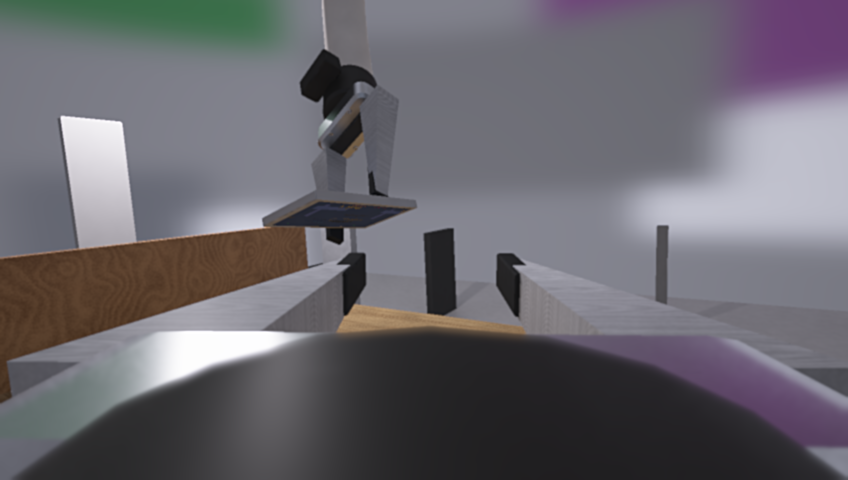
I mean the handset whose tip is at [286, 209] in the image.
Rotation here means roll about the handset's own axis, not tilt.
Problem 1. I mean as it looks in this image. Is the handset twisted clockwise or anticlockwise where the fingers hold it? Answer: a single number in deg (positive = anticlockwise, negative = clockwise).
-18

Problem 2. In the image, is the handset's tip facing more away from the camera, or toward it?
Toward

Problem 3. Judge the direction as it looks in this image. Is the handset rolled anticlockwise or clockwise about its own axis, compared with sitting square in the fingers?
Clockwise
